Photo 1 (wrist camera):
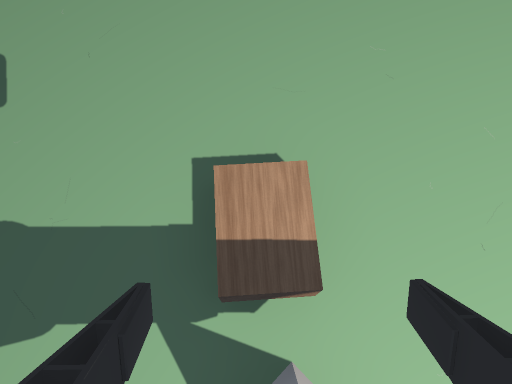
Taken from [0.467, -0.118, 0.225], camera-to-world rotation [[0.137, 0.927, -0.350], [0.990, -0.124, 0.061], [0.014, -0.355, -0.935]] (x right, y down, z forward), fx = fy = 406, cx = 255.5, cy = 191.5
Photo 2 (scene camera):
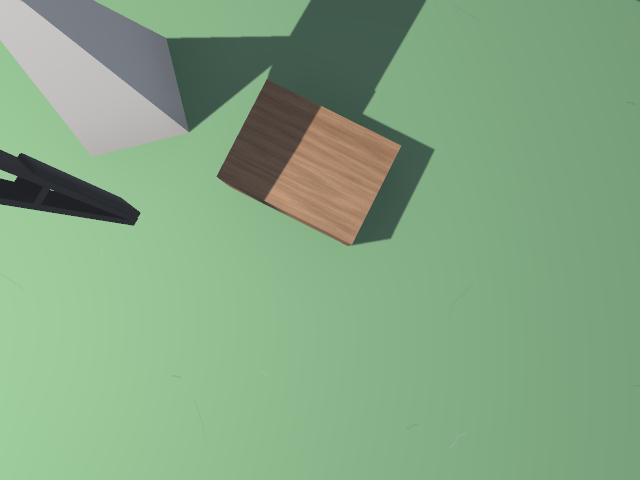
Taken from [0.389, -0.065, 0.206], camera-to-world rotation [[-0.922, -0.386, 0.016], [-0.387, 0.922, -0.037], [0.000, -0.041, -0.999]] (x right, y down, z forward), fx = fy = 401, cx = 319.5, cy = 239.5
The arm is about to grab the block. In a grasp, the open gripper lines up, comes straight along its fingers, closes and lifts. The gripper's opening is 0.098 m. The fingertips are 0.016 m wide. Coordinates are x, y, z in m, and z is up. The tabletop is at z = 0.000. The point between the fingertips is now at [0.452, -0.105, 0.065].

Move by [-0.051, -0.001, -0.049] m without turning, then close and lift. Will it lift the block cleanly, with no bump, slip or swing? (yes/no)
yes

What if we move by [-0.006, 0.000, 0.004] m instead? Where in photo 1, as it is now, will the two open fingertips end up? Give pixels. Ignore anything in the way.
[148, 284] and [407, 281]
